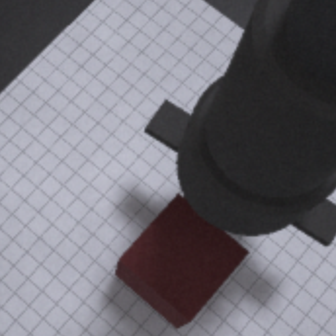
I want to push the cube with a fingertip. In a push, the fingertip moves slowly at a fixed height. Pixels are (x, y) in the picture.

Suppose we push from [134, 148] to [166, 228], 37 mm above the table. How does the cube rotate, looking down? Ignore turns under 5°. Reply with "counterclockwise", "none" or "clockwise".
none
